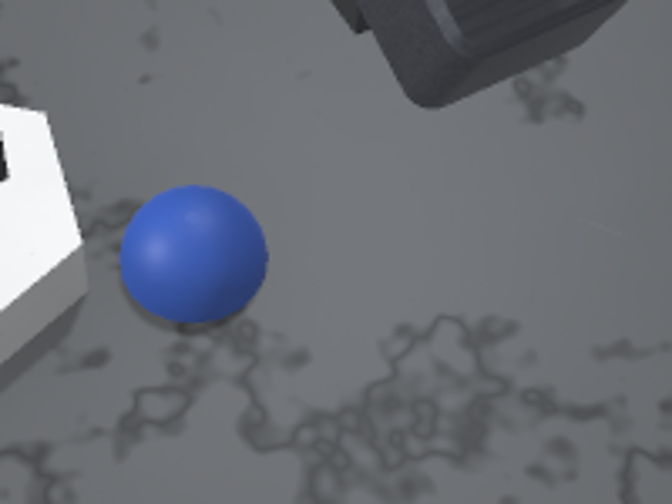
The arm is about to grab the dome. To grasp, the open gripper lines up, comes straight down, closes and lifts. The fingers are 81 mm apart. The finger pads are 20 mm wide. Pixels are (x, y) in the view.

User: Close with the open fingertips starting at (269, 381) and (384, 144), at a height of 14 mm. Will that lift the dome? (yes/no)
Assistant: no
